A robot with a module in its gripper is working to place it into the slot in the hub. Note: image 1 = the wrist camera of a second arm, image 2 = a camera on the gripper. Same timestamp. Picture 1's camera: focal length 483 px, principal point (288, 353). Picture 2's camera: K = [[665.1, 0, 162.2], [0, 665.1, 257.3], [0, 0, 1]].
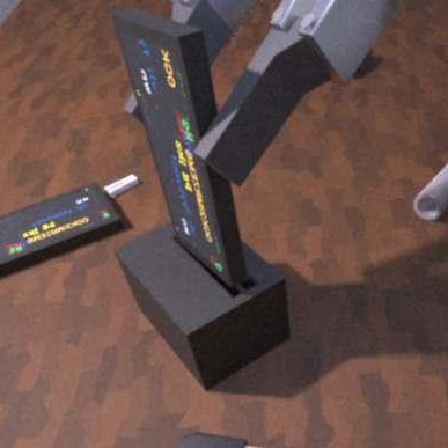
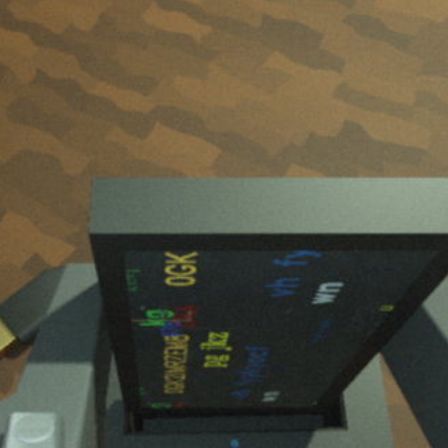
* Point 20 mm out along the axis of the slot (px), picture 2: (232, 381)
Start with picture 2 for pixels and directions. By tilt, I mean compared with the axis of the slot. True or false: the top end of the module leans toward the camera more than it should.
True
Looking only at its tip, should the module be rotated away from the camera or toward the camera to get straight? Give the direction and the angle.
Toward the camera, 2°
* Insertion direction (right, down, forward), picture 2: [0.09, 0.48, 0.87]
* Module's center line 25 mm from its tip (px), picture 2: (233, 366)
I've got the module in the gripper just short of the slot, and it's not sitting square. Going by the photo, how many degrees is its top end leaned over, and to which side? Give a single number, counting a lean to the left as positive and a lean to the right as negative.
-5°
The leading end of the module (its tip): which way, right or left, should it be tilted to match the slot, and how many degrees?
Right, 5°
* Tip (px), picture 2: (224, 395)
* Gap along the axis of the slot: 2.7 mm
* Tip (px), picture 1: (210, 258)
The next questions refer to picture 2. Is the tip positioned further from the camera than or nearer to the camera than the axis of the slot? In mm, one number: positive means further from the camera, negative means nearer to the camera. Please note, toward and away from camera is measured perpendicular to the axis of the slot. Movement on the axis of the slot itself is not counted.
1.8
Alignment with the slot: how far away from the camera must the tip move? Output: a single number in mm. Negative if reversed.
-1.8
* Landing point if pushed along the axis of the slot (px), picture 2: (224, 398)
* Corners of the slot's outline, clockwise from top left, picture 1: (173, 236), (194, 226), (256, 283), (233, 296)
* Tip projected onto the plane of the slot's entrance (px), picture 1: (211, 262)
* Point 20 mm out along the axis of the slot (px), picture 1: (204, 225)
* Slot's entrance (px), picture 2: (232, 405)
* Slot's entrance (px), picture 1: (212, 258)
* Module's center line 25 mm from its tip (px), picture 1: (199, 212)
